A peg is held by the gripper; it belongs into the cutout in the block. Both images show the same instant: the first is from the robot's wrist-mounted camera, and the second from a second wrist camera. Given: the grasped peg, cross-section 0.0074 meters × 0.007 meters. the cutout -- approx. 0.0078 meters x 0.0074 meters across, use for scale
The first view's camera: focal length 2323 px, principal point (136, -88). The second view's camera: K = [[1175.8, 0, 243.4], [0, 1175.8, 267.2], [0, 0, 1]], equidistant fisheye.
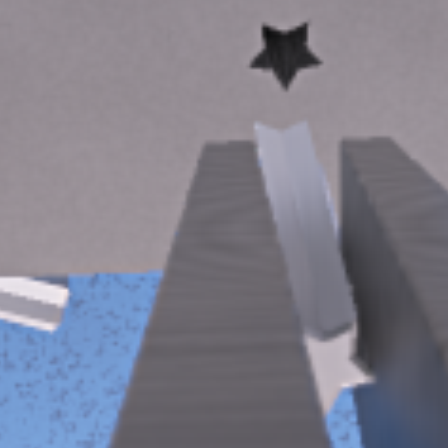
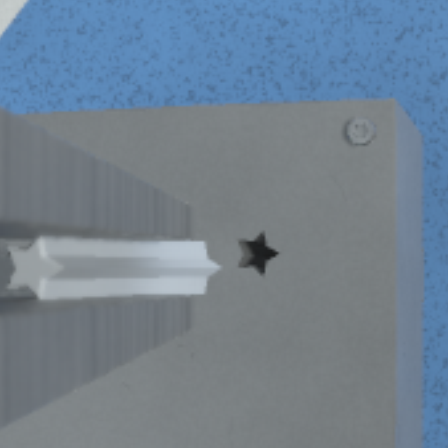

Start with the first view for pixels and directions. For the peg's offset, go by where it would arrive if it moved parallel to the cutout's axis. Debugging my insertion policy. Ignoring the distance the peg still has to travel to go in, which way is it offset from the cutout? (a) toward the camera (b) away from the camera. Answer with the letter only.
a
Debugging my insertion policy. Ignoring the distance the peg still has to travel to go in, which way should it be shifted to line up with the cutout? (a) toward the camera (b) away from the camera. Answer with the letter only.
b
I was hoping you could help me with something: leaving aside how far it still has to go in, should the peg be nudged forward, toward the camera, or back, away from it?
back
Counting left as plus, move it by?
-2.6 mm
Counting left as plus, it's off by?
2.6 mm
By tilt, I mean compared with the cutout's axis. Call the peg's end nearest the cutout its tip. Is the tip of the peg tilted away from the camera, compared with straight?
Yes
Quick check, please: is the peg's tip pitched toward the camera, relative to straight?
No
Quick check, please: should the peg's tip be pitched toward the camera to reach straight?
Yes
